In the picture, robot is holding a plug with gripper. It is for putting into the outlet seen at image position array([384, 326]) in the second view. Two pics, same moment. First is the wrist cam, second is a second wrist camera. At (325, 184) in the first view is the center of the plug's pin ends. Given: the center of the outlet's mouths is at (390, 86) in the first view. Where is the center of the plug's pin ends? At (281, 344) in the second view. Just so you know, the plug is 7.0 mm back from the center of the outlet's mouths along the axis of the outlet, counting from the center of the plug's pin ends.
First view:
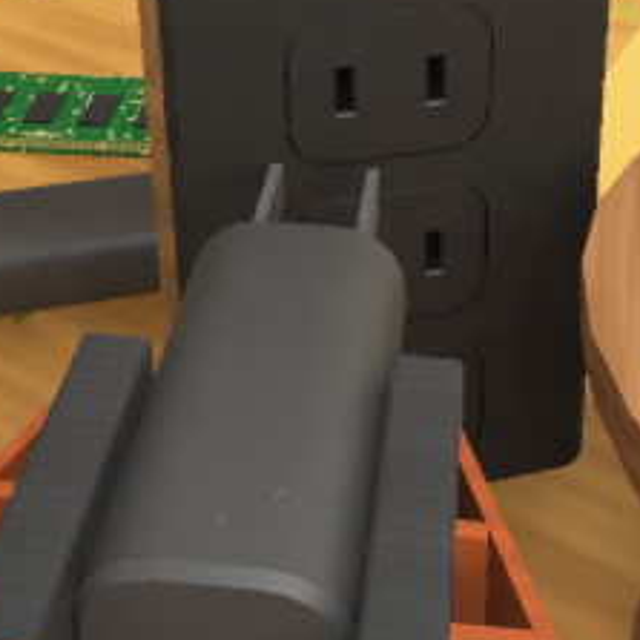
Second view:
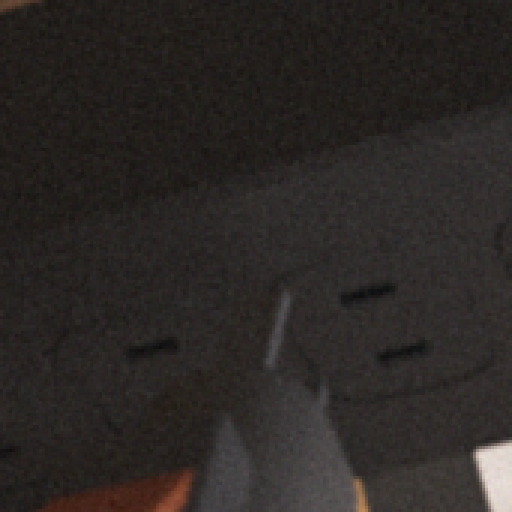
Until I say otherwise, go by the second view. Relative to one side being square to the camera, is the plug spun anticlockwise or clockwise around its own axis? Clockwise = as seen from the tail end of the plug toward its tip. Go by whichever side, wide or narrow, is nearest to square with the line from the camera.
Anticlockwise
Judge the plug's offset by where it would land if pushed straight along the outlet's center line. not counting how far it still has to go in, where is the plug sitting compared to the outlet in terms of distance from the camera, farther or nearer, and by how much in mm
nearer, 6.6 mm
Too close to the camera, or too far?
Too close.
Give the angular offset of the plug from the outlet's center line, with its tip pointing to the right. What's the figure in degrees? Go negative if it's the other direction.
7
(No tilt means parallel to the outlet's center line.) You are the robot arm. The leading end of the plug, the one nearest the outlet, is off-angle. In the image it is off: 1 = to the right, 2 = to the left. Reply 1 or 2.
1
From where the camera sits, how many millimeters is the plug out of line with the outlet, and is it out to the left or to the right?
12.2 mm, to the left
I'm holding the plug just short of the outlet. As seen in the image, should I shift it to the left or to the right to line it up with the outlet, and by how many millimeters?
To the right, 12.2 mm
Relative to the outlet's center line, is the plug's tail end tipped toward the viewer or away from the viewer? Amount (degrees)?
Toward, 17°
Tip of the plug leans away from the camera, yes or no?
Yes
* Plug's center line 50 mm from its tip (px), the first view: (244, 529)
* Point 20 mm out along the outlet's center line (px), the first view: (428, 173)
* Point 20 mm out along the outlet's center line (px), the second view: (392, 478)
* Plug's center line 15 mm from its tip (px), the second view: (260, 435)
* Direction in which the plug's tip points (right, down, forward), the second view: [0.10, -0.34, 0.93]
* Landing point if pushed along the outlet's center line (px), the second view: (282, 294)
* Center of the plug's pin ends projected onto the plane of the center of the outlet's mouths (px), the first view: (316, 153)
